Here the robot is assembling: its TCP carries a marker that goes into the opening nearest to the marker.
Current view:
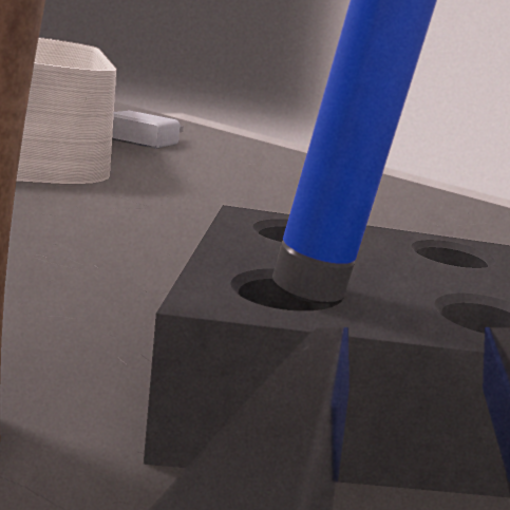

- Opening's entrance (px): (288, 288)
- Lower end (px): (307, 288)
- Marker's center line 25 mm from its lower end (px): (338, 184)
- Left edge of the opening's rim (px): (239, 282)
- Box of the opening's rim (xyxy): [239, 271, 335, 307]
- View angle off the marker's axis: 69°
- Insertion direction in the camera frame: [-0.17, 0.95, 0.26]
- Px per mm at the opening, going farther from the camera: 1.6
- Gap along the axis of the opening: 1 mm
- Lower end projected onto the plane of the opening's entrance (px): (307, 293)

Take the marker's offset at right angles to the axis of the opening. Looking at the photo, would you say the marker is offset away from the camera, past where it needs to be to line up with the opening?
No

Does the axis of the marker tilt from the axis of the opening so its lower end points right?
No

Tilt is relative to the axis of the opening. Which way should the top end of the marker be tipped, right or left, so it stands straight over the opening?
It should be tipped left.
